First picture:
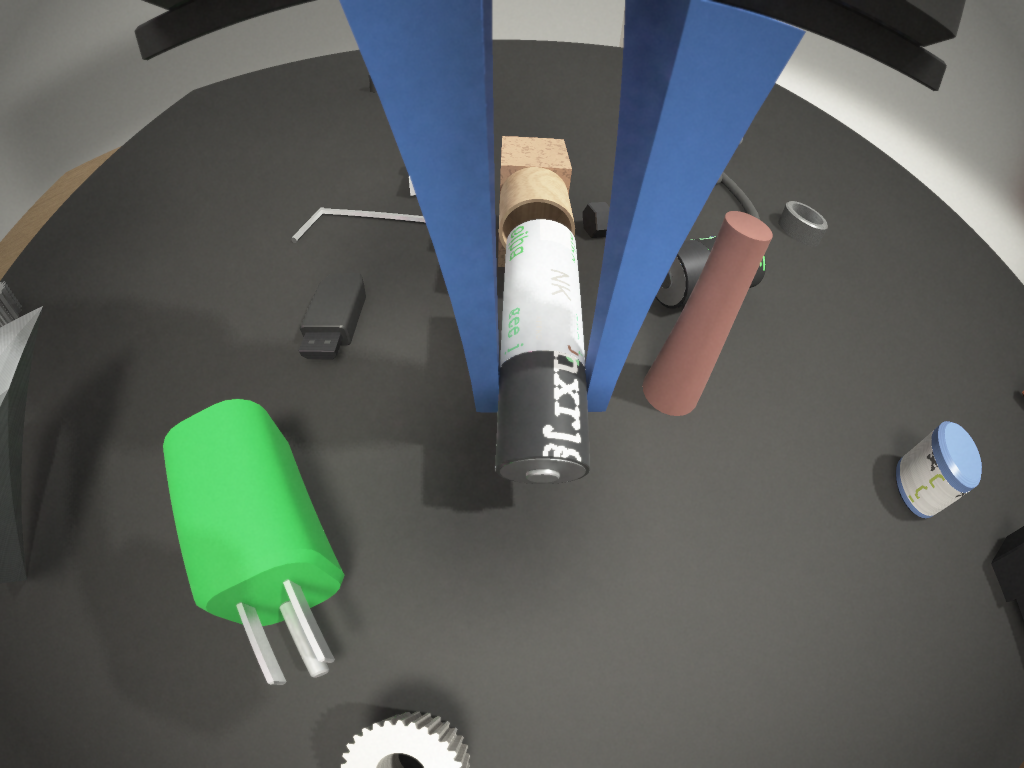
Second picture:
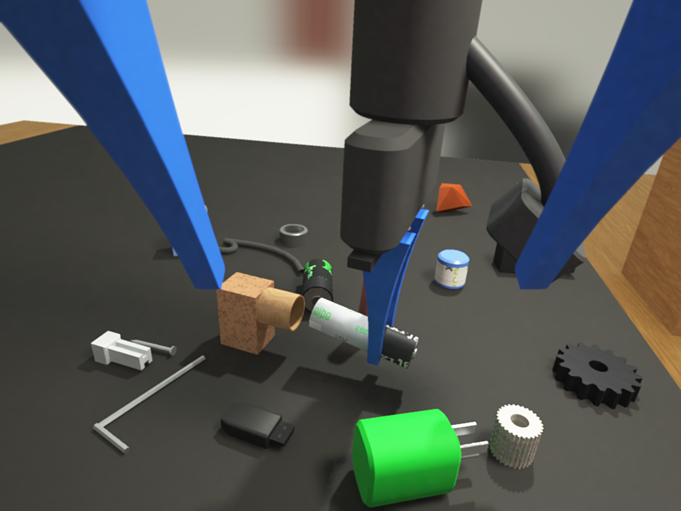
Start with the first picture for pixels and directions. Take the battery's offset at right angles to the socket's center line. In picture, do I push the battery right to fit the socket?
No
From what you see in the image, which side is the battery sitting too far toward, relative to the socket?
The right
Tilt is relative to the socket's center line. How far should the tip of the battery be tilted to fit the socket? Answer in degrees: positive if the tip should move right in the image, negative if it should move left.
-3°
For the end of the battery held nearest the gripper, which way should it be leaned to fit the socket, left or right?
right
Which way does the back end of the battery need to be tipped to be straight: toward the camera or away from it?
The back end needs to be tipped toward the camera.
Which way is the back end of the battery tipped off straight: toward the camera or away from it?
The back end is tipped away from the camera.
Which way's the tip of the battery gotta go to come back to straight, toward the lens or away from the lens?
Away
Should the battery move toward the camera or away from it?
away
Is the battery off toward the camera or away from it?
toward
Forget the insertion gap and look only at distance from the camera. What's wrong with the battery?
Too close to the camera.
